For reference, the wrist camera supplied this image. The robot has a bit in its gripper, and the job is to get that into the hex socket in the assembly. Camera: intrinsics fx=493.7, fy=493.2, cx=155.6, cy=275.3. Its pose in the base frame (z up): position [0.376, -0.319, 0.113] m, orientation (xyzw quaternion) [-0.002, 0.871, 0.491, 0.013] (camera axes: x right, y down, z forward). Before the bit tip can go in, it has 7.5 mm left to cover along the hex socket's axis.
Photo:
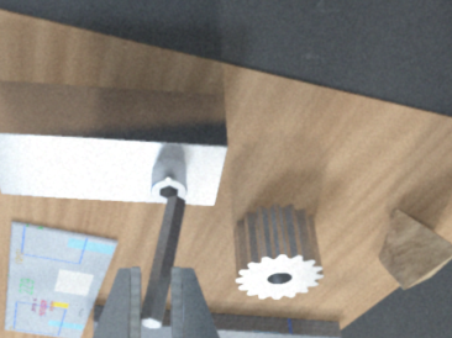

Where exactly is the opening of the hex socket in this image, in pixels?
[168, 192]
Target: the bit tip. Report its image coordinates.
[176, 201]
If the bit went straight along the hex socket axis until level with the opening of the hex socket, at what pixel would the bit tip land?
[177, 178]
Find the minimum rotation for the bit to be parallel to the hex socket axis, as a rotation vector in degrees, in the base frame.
[0, -9, 0]
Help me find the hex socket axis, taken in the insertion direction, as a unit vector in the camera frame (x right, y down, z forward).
[0.03, -0.85, 0.52]
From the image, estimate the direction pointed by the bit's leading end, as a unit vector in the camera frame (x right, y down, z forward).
[0.19, -0.84, 0.50]
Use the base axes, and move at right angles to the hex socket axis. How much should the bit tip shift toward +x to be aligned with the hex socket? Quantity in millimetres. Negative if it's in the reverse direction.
2
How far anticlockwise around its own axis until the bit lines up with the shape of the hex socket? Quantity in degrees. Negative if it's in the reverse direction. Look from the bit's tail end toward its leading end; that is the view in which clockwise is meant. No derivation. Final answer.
-3
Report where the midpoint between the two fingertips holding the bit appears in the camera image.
[156, 275]
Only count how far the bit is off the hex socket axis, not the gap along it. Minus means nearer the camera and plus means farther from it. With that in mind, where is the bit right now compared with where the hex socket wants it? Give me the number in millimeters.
-5 mm
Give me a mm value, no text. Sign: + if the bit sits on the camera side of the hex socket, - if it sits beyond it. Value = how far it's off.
5
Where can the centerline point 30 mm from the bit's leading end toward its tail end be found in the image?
[153, 309]
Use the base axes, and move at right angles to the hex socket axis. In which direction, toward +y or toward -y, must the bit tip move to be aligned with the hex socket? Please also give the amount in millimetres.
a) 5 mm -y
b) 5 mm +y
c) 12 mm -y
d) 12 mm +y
b
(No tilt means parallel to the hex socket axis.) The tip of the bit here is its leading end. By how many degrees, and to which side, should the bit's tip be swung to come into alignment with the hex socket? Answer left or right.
9 degrees, left
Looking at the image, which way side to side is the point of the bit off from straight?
Right
